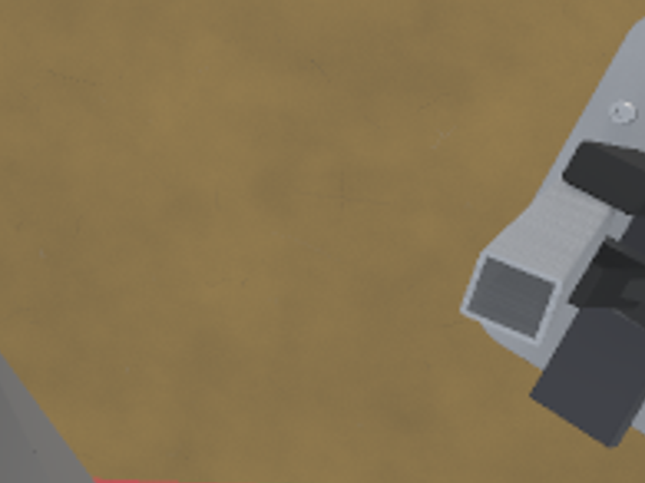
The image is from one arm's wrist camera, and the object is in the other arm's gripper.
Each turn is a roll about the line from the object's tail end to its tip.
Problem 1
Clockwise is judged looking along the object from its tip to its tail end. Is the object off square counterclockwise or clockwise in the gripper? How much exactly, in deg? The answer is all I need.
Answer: Counterclockwise, 7.3 deg
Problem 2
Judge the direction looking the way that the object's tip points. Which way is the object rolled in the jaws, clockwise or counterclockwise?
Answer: Clockwise
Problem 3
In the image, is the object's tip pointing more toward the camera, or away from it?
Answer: Toward
